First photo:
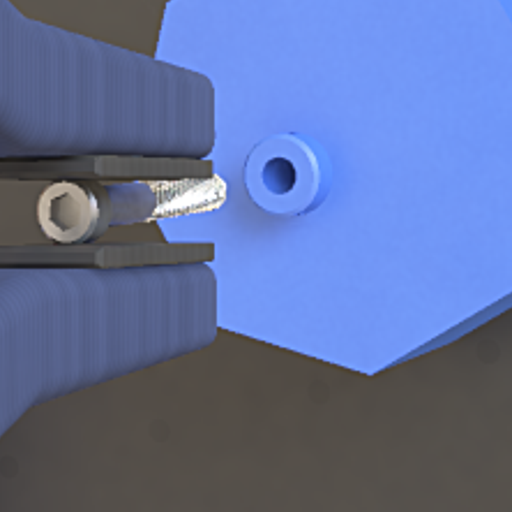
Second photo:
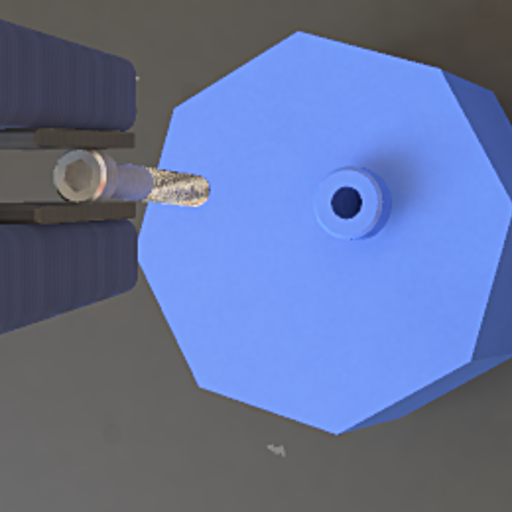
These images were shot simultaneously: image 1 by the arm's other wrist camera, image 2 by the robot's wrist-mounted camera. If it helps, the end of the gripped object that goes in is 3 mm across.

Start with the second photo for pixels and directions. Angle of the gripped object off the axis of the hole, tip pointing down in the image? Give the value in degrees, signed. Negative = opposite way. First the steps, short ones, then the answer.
Tip at (196, 190)
20 mm back along its center line: (91, 177)
If it were straight, that would be at (92, 178)
The difference has a component of 0.9 px up in the image
At about 12.58 px/mm, that's 0.9 / 12.58 = 0.1 mm
Its rear end leans asin(0.1 / 20) = 0° that way
Answer: 0

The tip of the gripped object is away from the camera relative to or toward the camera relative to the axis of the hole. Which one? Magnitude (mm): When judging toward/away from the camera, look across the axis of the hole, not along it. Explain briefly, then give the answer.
The second photo: tip at (196, 190), hole at (346, 202)
The first photo: tip at (209, 191), hole at (279, 175)
Let g be the gap along the axis, d the offset away from the second photo's camera, and s the offset downward in the second photo
s ≈ 0.7 mm
In the second photo it looks 13.7 mm out along the axis: 0.33 g + 0.94 d - 0.01 s = 13.7
In the first photo it looks 5.5 mm out along the axis: 0.41 g - 0.89 d - 0.2 s = 5.5
Solving: g = 25.8 mm, d = 5.5 mm
Answer: away, 5.5 mm
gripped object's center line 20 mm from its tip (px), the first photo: (81, 209)
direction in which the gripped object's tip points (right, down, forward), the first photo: [0.30, -0.07, 0.95]
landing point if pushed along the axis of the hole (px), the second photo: (296, 202)
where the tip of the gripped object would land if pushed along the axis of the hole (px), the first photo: (335, 174)
